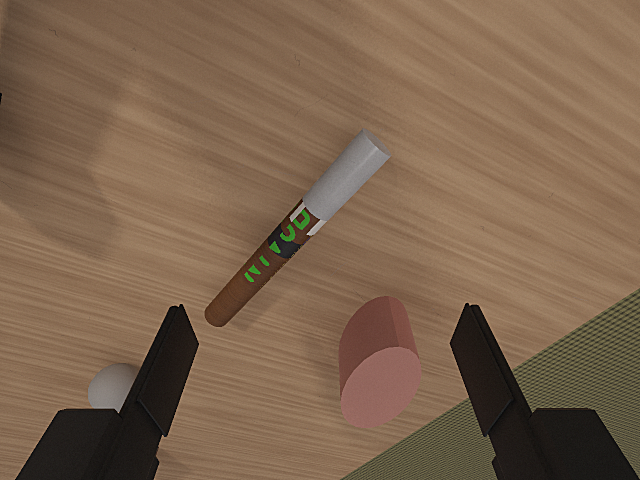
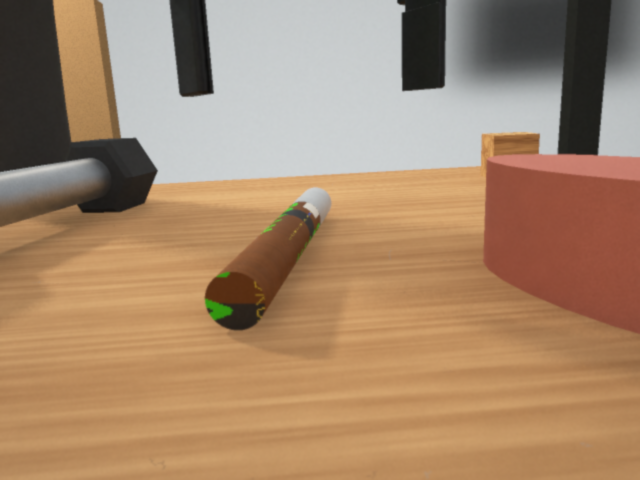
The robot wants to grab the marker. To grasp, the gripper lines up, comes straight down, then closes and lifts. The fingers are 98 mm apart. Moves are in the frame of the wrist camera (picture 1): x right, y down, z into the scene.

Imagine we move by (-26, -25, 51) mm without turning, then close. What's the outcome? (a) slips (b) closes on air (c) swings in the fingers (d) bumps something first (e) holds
e
